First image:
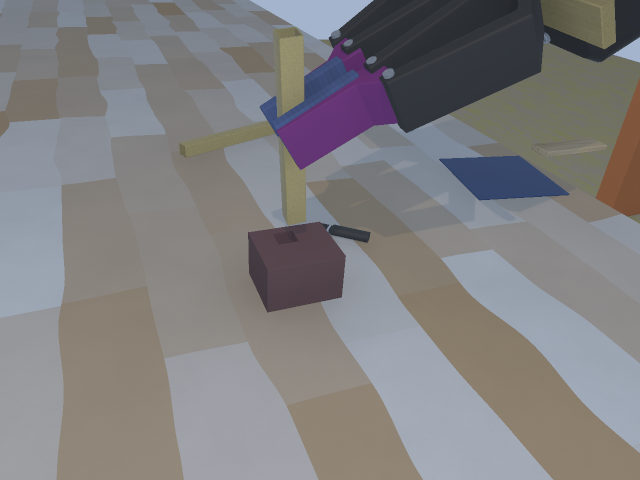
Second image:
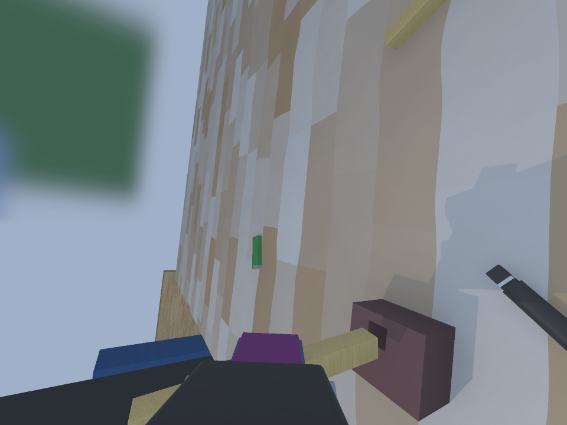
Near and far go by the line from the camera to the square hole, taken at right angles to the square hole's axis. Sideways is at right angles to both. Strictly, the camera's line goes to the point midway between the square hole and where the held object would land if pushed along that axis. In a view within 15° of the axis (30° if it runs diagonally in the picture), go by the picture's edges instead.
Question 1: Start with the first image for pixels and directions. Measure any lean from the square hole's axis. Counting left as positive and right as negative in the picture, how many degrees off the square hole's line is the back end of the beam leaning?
3°
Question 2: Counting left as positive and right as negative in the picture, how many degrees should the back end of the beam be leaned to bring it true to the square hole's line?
-3°
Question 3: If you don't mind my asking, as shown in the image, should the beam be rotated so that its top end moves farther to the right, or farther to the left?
Its top end should move 3° farther to the right.
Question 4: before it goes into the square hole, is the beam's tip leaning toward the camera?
no
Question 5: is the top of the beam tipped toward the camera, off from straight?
yes
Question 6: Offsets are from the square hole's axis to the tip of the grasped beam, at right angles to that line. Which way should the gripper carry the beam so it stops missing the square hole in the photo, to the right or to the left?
It should carry it to the left.
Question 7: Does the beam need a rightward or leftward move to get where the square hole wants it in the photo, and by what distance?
Leftward, 4.2 mm
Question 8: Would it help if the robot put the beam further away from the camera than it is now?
No
